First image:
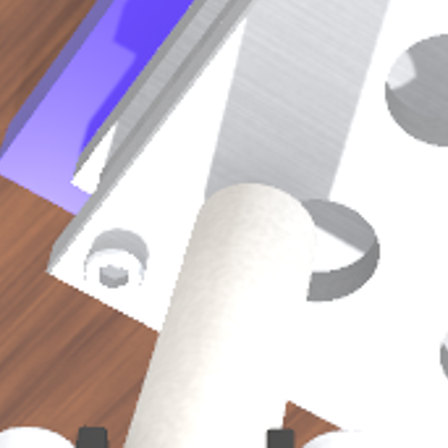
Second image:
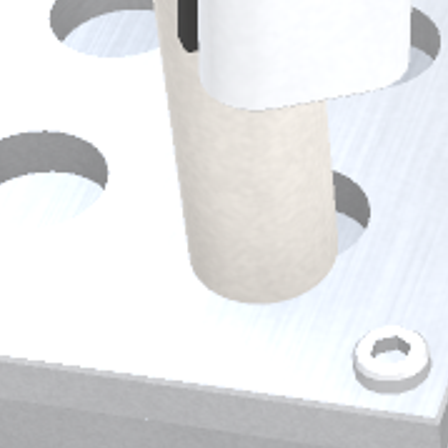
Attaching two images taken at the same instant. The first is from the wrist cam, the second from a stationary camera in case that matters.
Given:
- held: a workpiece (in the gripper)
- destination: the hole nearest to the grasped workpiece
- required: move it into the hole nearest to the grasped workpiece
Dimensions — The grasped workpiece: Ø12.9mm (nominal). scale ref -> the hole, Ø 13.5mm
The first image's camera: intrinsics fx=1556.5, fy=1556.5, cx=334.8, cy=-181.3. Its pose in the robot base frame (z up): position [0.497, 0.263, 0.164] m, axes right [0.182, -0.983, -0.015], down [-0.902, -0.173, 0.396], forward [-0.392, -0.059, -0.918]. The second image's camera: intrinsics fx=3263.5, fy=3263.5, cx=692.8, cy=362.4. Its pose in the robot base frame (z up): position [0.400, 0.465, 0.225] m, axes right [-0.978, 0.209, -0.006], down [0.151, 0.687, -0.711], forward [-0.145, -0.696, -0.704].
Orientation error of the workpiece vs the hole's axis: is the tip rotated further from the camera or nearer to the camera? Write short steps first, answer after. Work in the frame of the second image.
If it were straight, the workpiece would be seen about 48° from end-on
It's seen about 42° from end-on
Its rear end leans 48 - 42 = 6° nearer to the camera, so its tip points further from the camera
Answer: Further

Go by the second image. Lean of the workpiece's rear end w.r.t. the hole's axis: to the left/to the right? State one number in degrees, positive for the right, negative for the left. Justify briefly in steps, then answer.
Tip at (263, 248)
10 mm back along its center line: (254, 168)
If it were straight, that would be at (252, 160)
The difference has a component of 1.7 px to the right
At about 11.98 px/mm, that's 1.7 / 11.98 = 0.1 mm
Its rear end leans asin(0.1 / 10) = 1° that way, so its tip points to the left
Answer: 1

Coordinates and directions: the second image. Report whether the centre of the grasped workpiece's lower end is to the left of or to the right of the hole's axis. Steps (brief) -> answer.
Tip at (263, 248), hole at (294, 215)
Gap along the axis ≈ 3.0 mm
Pushed straight in, it lands at (266, 273)
Its miss has a component of 34.2 px to the left
Scale that way ≈ 11.47 px/mm
Offset = 34.2 / 11.47 = 3.0 mm
Answer: Left

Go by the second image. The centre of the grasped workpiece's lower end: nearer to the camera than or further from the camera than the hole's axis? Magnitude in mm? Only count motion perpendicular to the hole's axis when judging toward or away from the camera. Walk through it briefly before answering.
The second image: tip at (263, 248), hole at (294, 215)
The first image: tip at (255, 235), hole at (316, 251)
Let g be the gap along the axis, d the offset away from the second image's camera, and s the offset to the right in the second image
s ≈ -3.0 mm
In the second image it looks -2.5 mm out along the axis: 0.75 g + 0.67 d = -2.5
In the first image it looks -6.4 mm across the axis (right is positive): 0.98 d - 0.18 s = -6.4
Solving: g = 3.0 mm, d = -7.1 mm
Answer: 7.1 mm nearer
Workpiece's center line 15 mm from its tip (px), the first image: (230, 335)
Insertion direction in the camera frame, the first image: [0.01, -0.40, 0.92]
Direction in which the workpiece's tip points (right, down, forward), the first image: [0.11, -0.39, 0.92]
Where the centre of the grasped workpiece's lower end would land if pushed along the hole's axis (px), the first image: (257, 217)

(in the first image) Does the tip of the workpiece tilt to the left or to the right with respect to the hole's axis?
Right

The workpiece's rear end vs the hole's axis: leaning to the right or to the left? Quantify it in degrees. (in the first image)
6° left
